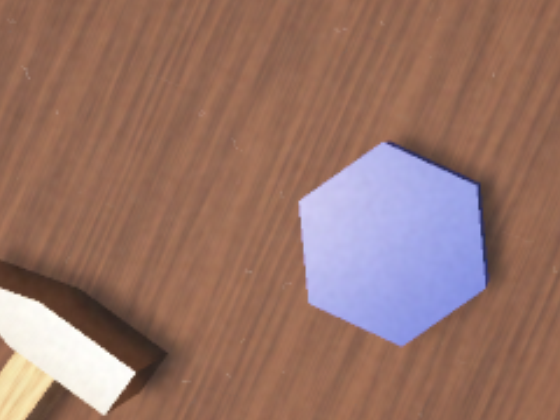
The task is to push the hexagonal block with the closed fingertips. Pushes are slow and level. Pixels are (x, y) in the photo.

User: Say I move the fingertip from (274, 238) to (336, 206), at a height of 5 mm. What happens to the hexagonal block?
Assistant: It slides, and turns clockwise by about 15° (seen from above).
